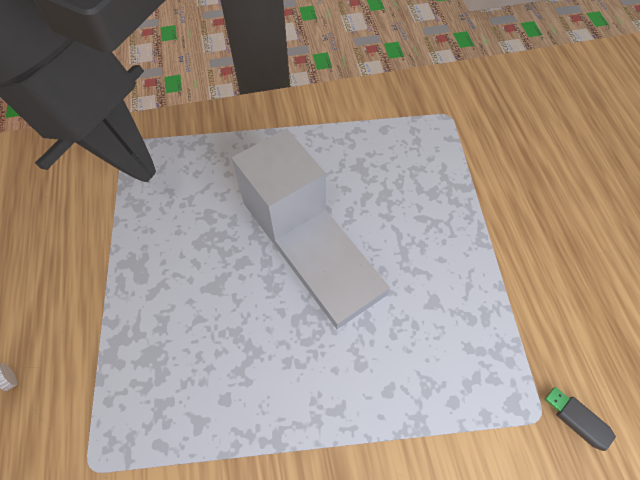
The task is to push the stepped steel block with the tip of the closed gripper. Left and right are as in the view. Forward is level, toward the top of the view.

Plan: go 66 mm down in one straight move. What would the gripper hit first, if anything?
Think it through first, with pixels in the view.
Path of the gripper's tip: (149, 177) to (173, 220)
Height above the table: 57 mm to -10 mm
After 56 mm, a finger hits the table at (168, 213).
Answer: The table
